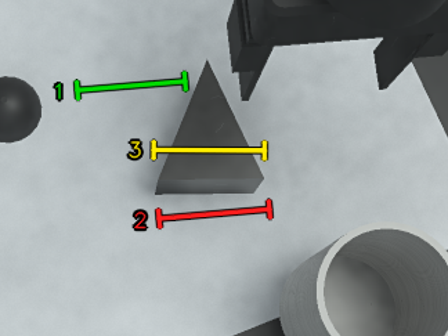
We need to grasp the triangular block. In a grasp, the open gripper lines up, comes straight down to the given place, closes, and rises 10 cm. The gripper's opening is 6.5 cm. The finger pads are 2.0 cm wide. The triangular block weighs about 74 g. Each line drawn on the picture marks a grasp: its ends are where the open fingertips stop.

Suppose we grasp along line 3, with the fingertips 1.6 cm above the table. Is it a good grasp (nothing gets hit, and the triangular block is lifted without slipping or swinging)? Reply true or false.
true
